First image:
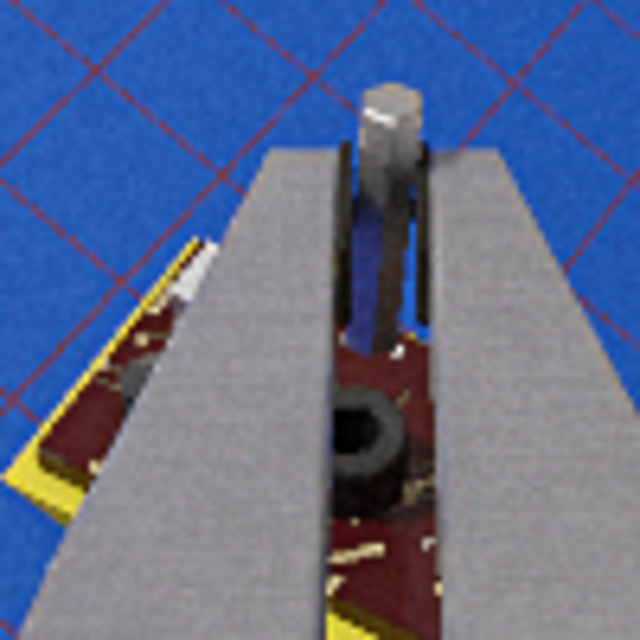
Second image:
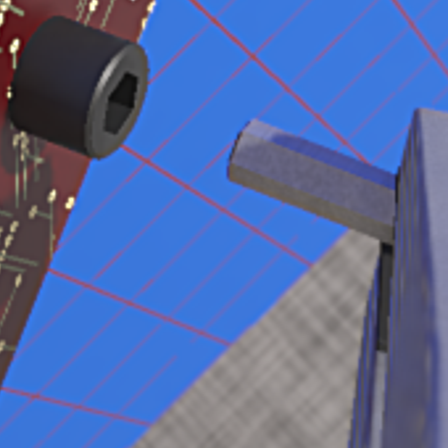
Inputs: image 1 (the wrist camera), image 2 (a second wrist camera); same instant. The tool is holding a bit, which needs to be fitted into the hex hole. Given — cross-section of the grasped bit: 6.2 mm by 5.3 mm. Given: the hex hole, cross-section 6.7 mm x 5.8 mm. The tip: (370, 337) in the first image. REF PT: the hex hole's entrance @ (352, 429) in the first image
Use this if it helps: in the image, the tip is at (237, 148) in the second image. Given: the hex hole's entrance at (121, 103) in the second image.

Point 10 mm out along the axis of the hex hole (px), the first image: (350, 370)
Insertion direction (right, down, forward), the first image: [0.01, 0.68, 0.74]
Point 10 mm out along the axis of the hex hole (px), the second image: (218, 140)
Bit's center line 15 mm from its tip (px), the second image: (388, 207)
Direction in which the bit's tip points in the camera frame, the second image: [-0.93, -0.36, 0.10]
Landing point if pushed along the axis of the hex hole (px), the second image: (136, 110)
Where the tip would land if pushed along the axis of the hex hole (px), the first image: (372, 399)
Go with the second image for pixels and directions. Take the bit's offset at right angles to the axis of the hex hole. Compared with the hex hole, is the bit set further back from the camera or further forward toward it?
Further back
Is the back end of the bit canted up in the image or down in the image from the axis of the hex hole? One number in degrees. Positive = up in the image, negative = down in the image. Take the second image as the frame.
-1
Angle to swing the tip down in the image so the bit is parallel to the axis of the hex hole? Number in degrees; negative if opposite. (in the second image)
1
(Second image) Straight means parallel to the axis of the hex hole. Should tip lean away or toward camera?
away
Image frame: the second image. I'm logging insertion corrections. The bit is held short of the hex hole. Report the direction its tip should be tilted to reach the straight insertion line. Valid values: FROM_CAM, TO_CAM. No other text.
FROM_CAM
